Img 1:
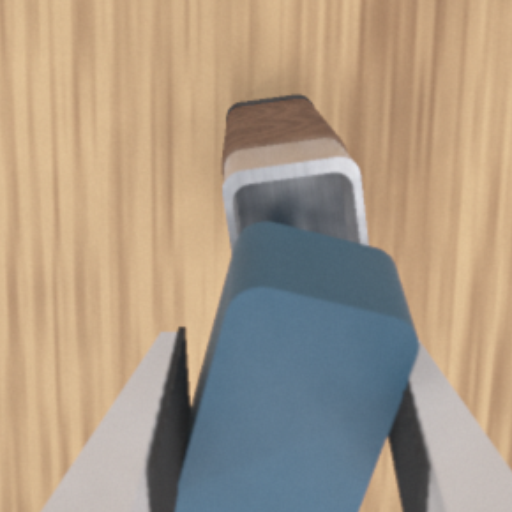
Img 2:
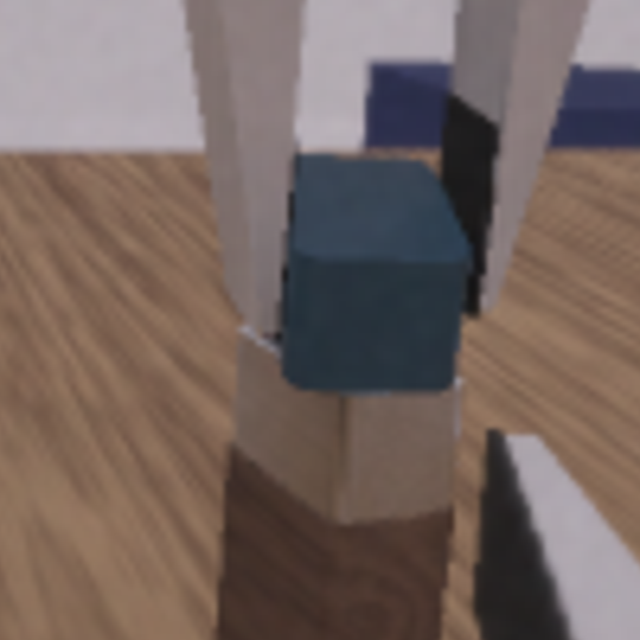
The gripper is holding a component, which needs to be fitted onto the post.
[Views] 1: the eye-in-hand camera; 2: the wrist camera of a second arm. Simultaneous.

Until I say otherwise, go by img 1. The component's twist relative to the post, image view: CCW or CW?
CW
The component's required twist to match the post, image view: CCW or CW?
CCW
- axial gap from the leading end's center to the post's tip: 6.9 mm
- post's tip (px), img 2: (347, 354)
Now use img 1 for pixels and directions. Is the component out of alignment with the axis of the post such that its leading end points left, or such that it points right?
right
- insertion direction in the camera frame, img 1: [-0.05, -0.20, 0.98]
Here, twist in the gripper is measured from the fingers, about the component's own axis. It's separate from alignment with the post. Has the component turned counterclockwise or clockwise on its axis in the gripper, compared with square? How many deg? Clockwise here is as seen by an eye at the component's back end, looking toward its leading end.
16° clockwise
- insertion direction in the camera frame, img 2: [-0.05, 0.98, 0.17]
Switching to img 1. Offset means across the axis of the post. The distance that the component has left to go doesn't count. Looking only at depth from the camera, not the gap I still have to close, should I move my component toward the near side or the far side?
Toward the near side.
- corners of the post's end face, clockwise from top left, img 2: (232, 325), (349, 315), (473, 385), (346, 400)
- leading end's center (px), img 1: (288, 350)
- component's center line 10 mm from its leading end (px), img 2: (361, 267)
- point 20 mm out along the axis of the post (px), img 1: (316, 327)
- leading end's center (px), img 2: (355, 329)
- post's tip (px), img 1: (304, 278)
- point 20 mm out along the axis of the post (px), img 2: (358, 227)
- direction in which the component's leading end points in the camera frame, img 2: [-0.05, 0.94, 0.33]
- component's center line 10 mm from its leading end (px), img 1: (289, 389)
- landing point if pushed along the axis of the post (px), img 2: (352, 374)
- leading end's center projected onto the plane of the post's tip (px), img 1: (285, 332)
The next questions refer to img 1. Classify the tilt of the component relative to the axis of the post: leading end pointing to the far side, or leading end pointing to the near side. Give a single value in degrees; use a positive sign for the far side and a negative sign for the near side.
-8
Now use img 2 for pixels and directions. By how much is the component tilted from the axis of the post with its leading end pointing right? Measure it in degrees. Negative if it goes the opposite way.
-1
